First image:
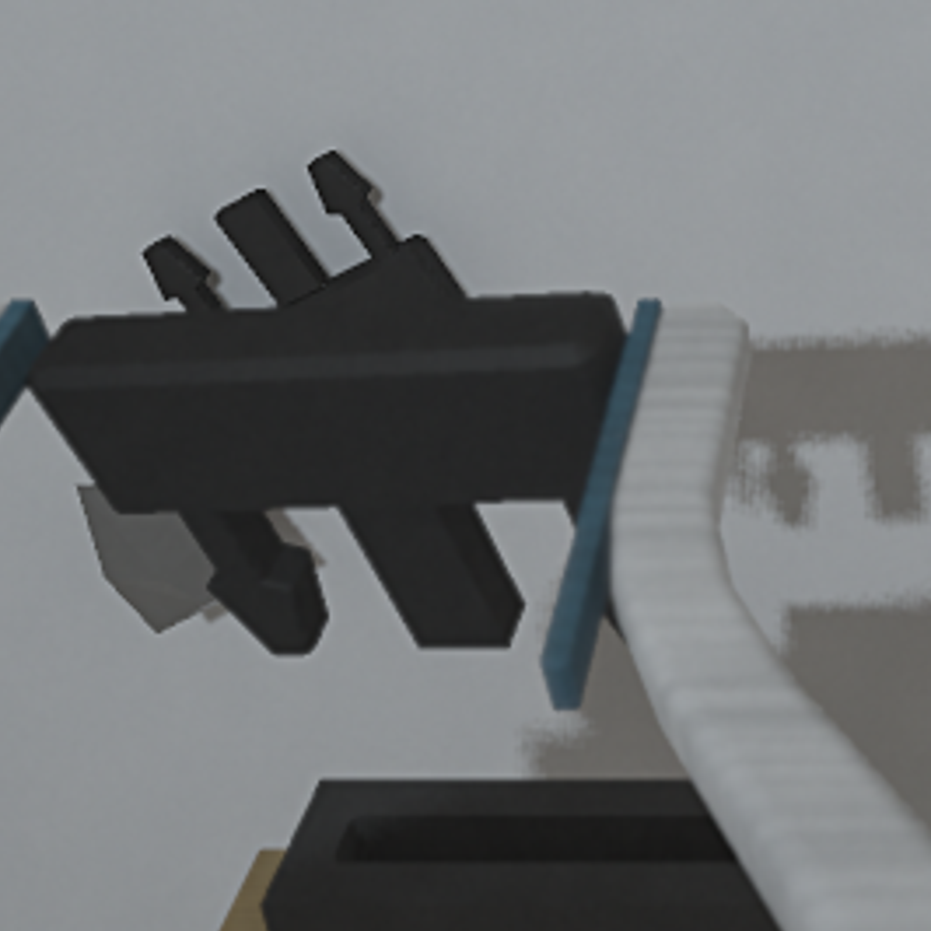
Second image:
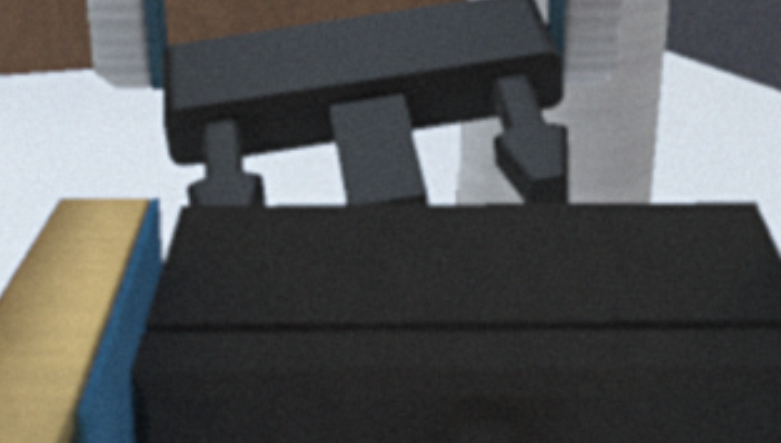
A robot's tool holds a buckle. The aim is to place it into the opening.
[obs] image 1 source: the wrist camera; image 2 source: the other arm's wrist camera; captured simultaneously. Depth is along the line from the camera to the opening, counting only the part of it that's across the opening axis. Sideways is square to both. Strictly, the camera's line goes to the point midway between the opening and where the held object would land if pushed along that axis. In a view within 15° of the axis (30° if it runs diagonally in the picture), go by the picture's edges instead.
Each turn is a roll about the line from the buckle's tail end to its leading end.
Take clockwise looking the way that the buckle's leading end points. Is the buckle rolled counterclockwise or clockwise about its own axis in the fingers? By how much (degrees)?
5° clockwise
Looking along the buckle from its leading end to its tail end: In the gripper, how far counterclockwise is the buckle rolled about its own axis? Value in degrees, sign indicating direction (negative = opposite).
5
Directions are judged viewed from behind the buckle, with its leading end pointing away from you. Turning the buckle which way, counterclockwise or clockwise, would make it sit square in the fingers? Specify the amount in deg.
5° counterclockwise
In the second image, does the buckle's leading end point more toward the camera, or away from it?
toward
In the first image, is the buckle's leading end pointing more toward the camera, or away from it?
away
